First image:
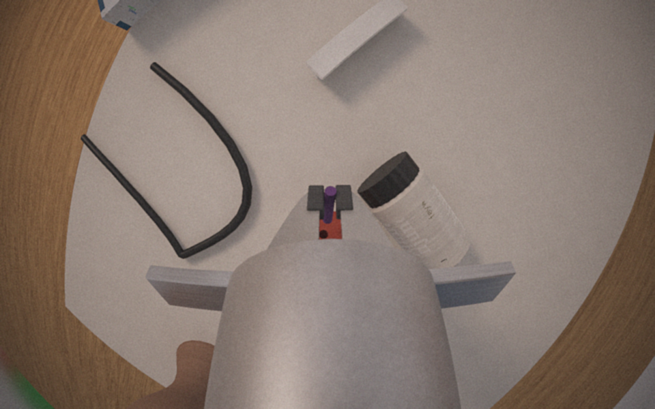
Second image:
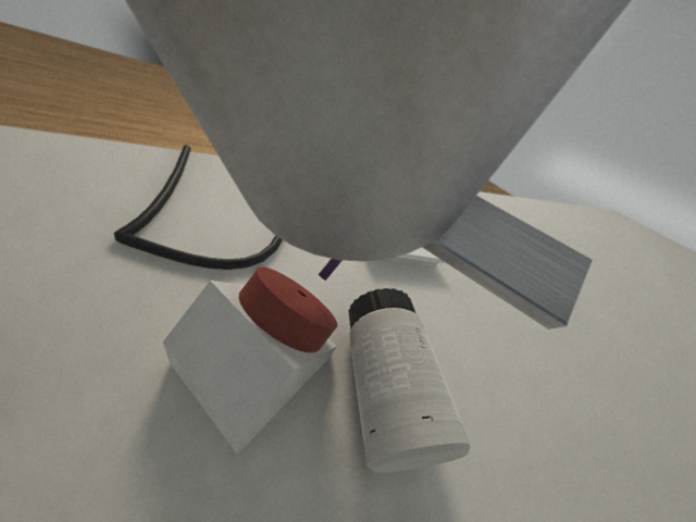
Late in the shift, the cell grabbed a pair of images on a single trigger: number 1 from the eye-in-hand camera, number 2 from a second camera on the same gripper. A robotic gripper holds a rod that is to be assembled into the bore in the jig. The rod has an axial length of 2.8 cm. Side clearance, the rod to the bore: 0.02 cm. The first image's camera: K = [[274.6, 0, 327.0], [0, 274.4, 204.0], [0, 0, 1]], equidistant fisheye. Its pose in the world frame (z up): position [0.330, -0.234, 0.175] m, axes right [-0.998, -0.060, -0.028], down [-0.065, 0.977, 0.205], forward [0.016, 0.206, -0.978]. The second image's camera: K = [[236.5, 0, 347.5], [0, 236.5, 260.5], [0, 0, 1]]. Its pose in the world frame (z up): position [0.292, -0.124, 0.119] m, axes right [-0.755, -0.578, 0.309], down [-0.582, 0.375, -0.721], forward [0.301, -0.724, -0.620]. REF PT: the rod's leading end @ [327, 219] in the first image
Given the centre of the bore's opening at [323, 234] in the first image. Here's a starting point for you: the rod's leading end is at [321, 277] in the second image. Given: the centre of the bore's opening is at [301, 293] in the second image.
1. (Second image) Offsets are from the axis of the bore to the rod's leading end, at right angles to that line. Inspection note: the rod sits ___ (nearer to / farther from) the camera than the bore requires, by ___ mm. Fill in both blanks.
Farther from, 2.7 mm
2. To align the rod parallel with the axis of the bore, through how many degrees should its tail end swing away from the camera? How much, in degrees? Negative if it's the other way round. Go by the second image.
0
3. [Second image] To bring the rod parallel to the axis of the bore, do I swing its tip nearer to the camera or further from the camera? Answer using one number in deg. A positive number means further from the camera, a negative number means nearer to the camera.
0
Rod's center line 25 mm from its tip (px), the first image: [330, 194]
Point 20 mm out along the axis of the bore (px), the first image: [323, 218]
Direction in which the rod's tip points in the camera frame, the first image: [-0.05, 0.49, 0.87]
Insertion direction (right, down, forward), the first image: [-0.02, 0.48, 0.88]
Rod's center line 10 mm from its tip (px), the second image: [334, 261]
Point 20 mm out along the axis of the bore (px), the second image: [327, 260]
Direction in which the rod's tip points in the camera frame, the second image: [-0.63, 0.77, 0.00]
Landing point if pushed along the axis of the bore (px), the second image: [307, 296]
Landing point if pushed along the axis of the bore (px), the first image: [327, 228]
